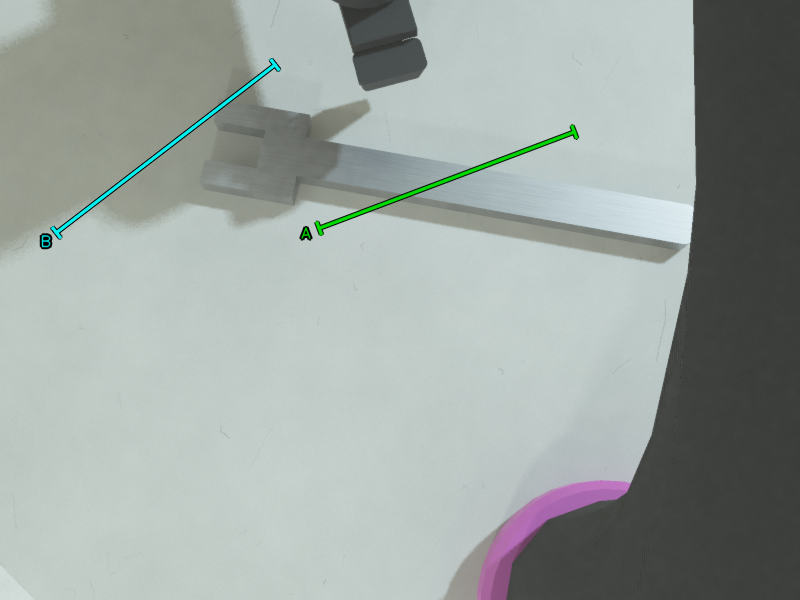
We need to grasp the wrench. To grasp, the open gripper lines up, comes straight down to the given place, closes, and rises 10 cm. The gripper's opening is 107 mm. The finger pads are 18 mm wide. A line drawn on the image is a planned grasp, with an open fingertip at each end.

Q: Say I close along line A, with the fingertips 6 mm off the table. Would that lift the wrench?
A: Yes
